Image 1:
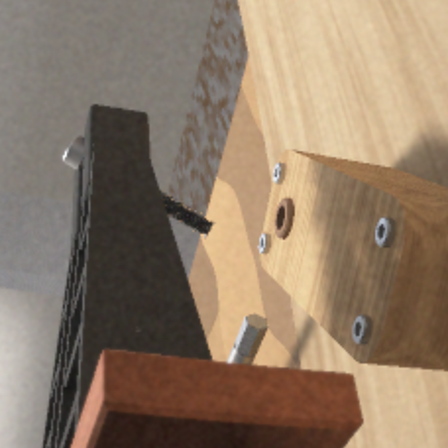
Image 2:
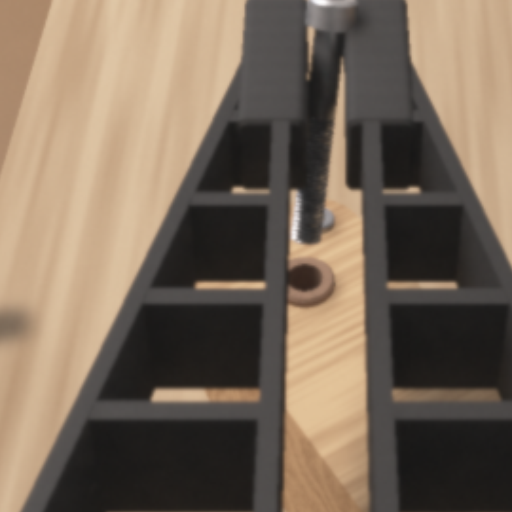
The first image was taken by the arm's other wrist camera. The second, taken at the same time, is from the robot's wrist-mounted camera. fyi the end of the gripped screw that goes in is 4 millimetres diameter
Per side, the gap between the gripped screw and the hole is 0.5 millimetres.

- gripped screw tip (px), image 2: [306, 239]
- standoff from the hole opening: 15.5 mm
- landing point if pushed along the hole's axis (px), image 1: [286, 241]
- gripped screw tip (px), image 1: [210, 230]

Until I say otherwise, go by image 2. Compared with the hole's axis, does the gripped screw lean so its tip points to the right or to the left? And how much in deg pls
7° left

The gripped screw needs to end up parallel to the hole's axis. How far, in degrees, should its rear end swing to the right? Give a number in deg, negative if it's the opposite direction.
-7
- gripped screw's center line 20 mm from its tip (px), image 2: [323, 89]
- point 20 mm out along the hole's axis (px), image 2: [303, 175]
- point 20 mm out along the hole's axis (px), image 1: [185, 202]
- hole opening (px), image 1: [280, 217]
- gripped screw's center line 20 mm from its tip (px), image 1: [121, 178]

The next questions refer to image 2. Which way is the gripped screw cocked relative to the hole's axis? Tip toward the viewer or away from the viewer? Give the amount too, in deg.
25° toward

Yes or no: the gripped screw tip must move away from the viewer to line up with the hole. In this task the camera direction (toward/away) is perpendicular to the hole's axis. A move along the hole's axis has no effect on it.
yes

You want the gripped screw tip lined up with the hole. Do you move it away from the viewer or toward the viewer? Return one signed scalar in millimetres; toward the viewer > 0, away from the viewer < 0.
-7.2
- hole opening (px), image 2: [304, 277]
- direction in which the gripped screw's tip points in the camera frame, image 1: [0.85, 0.50, -0.15]
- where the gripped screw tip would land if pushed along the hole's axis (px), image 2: [307, 318]

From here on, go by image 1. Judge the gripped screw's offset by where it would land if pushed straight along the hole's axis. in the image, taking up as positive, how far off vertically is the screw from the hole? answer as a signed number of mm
-4.5 mm

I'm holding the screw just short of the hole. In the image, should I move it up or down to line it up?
up

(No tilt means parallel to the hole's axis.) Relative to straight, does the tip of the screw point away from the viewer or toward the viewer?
toward
